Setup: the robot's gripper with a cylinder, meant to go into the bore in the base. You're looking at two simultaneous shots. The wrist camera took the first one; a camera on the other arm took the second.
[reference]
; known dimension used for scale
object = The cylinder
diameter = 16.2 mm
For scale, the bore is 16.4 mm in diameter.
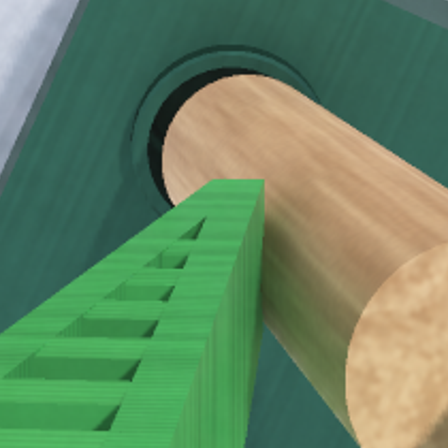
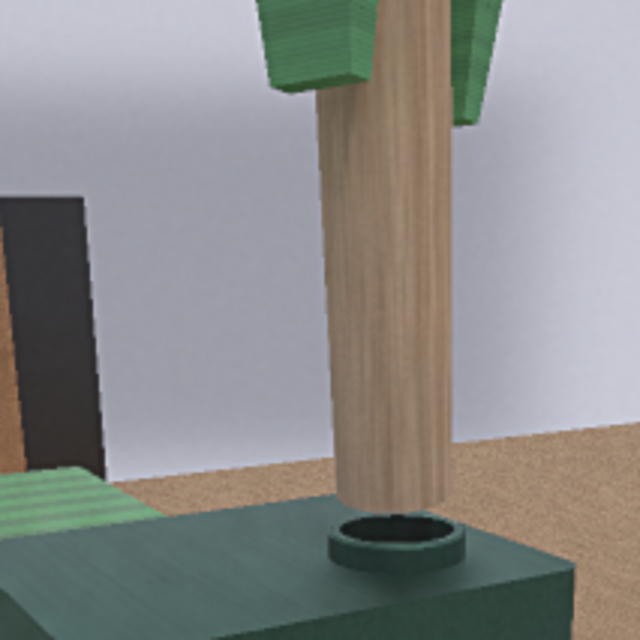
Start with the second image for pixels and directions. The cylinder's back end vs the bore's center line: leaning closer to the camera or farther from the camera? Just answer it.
closer

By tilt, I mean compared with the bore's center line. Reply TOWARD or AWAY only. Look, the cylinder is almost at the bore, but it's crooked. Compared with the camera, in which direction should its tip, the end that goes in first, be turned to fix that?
TOWARD

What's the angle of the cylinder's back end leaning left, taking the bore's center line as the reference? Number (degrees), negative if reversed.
1.6

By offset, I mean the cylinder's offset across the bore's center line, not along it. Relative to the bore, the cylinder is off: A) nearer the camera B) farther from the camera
A

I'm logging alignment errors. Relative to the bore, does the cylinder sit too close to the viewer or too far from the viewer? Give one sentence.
It sits too close to the viewer.

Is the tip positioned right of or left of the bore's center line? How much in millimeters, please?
left, 0.3 mm

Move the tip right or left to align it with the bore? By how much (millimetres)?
right, 0.3 mm
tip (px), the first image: x=245, y=159
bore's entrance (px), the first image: x=231, y=149
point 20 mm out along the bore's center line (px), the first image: x=239, y=200
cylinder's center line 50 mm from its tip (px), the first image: x=373, y=276
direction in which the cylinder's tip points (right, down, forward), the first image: [-0.21, -0.03, 0.98]
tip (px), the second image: x=394, y=491
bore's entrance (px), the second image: x=396, y=528
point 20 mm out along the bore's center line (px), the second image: x=397, y=386
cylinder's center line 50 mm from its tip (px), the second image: x=383, y=98
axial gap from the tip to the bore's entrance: 5.6 mm
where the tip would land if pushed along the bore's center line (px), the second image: x=394, y=530
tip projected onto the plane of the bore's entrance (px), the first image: x=243, y=145

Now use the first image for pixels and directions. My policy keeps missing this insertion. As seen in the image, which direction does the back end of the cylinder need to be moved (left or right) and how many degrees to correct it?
Left, 8.0 degrees

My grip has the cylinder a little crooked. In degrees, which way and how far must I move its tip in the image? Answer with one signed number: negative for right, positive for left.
-8.0°
